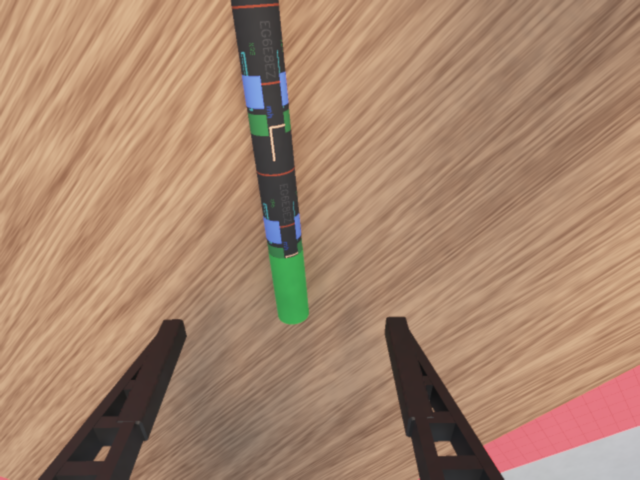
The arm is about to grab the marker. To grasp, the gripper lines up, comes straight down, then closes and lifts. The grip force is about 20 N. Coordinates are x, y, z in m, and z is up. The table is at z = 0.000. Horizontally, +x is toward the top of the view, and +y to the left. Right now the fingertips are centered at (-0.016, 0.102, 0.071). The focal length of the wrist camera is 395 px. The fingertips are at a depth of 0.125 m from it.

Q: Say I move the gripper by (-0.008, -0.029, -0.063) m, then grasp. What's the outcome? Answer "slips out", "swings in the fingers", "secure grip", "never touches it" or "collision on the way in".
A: collision on the way in

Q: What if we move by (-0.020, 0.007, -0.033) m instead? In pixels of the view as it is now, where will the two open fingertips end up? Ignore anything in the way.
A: (199, 306) and (351, 304)

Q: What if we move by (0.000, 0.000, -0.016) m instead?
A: (198, 294) and (377, 292)

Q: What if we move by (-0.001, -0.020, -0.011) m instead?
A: (252, 305) and (437, 303)
